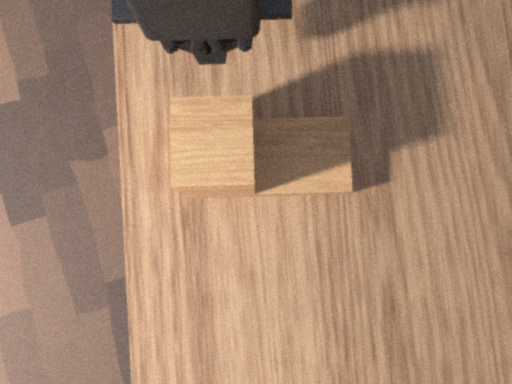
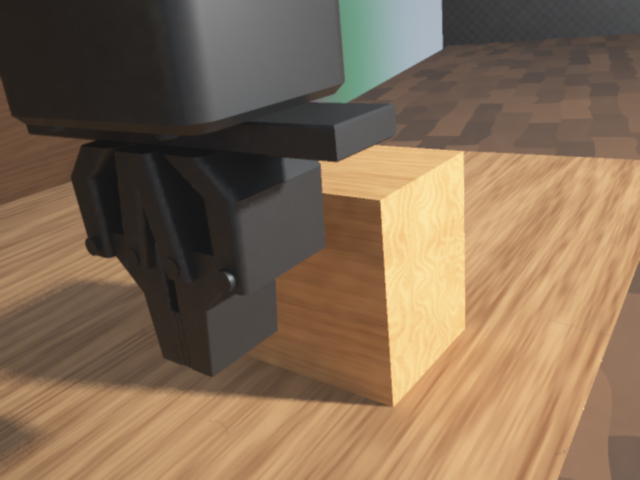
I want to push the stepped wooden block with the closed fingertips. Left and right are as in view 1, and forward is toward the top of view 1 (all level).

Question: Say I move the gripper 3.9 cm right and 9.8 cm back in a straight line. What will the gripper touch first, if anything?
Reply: The stepped wooden block
